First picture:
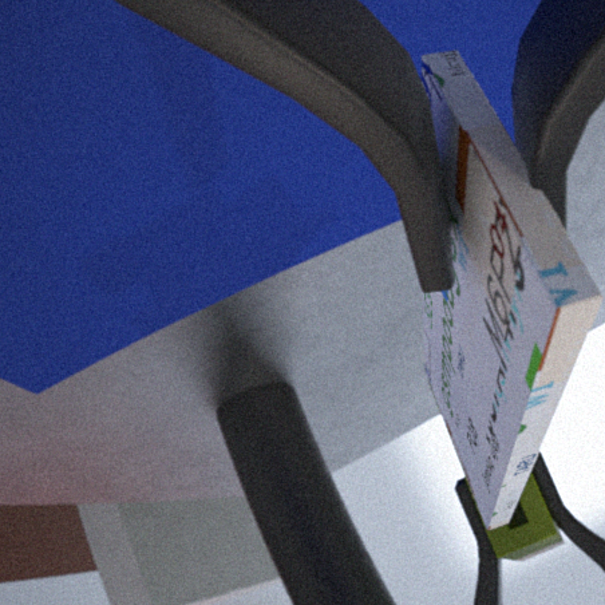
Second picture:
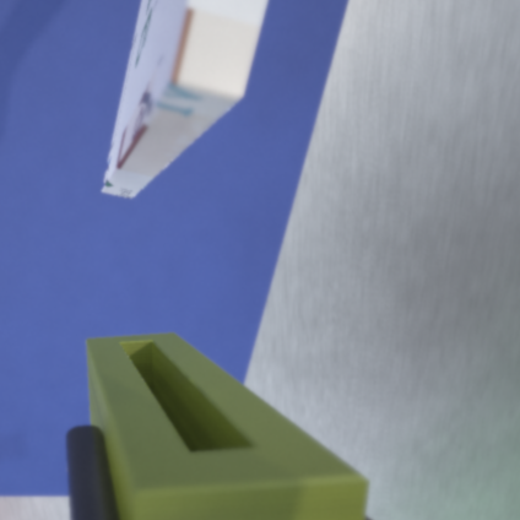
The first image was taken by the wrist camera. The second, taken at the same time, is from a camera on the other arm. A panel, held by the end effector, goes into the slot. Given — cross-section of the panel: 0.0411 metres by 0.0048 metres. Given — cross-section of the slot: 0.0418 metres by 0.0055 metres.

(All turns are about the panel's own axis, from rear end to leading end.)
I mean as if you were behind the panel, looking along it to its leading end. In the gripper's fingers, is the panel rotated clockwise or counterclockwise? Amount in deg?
15 degrees counterclockwise
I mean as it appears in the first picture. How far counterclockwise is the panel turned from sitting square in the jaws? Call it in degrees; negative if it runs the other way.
15
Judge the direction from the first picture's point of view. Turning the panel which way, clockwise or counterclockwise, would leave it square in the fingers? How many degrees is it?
15 degrees clockwise
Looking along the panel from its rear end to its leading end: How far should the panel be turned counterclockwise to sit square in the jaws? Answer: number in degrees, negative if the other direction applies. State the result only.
-15
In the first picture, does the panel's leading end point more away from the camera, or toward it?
away
